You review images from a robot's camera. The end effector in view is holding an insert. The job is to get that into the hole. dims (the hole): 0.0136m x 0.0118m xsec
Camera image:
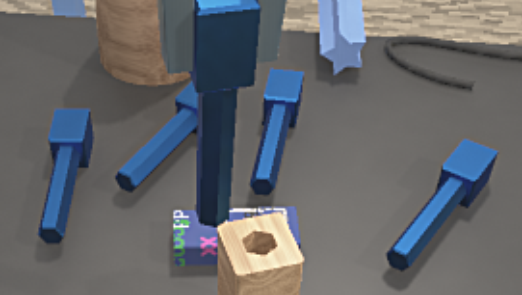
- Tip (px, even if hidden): (212, 217)
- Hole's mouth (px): (259, 242)
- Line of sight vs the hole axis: 46°
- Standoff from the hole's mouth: 13 mm
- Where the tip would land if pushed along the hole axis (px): (212, 244)
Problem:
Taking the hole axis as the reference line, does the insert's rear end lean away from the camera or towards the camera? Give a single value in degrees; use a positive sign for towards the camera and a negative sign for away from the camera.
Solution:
2
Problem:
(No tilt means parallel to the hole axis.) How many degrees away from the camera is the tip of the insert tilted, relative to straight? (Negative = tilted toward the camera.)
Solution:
2°
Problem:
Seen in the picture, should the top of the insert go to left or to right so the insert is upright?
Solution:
left
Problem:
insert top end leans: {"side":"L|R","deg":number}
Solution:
{"side":"R","deg":2}
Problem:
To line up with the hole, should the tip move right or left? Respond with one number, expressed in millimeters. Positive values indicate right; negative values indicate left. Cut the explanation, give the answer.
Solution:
17
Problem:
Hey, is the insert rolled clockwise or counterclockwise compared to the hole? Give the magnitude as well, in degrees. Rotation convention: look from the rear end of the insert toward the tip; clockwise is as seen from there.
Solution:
Clockwise, 2°
